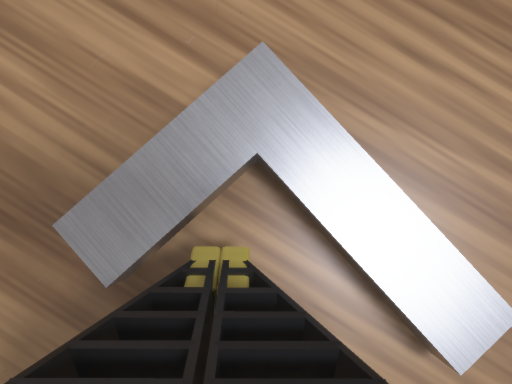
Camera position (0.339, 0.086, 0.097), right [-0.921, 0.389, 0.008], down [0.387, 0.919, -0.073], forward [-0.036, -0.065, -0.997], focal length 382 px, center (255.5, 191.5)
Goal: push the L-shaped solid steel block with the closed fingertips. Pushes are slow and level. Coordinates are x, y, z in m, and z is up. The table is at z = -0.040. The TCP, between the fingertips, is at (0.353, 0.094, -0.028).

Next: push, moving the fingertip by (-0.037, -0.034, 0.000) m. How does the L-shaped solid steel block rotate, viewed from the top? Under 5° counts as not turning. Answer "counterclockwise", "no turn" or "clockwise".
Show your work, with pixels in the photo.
The push goes from (221, 260) to (284, 122).
In the photo, it goes mostly up.
The center of mass is at (285, 200).
The push's line passes left of the center of mass.
Pushing up, left of the center of mass, turns it clockwise.
Answer: clockwise

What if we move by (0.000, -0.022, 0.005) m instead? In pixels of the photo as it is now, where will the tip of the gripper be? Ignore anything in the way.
(193, 196)

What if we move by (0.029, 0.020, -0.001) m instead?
(162, 353)

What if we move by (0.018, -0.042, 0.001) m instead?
(121, 163)

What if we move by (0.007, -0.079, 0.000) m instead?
(111, 49)
